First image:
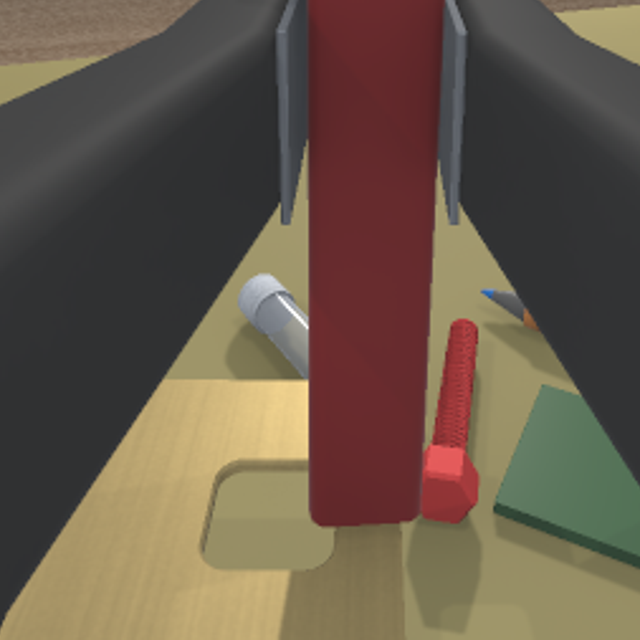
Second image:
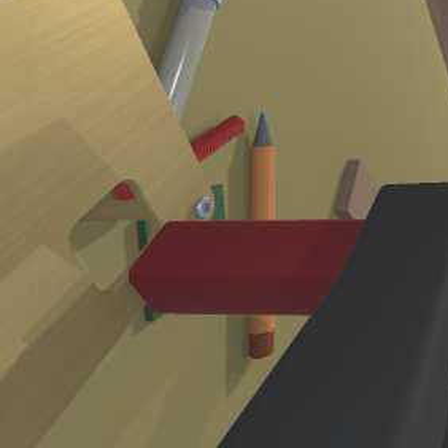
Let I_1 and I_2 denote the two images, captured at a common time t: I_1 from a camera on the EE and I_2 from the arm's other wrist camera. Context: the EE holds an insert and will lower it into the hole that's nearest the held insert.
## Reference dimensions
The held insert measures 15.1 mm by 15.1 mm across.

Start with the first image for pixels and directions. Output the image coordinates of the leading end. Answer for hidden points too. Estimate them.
(363, 480)

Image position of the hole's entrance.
(273, 510)

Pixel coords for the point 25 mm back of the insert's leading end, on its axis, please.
(366, 329)

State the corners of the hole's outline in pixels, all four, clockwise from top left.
(221, 461), (338, 461), (332, 566), (197, 567)

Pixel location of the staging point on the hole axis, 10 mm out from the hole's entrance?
(271, 451)

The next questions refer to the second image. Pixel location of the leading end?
(163, 266)

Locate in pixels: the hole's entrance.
(119, 234)

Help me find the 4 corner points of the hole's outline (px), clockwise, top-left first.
(63, 236), (130, 174), (163, 233), (107, 299)

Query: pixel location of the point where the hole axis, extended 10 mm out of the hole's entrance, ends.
(164, 233)

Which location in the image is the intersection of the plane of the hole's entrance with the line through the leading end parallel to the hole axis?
(153, 266)

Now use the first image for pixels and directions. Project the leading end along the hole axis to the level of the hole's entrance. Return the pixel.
(362, 494)

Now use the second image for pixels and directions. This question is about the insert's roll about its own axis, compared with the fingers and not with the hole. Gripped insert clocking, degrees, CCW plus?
+5°

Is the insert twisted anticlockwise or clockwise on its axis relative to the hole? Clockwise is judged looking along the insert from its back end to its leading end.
anticlockwise

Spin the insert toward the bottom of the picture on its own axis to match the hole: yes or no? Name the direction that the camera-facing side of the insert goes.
no

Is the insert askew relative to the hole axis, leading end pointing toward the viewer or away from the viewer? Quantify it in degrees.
0°

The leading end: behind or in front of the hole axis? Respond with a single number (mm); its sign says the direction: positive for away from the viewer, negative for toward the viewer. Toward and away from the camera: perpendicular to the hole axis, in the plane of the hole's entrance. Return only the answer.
11

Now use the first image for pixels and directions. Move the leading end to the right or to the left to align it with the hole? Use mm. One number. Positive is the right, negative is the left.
-13

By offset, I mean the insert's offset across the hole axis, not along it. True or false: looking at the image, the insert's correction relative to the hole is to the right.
False
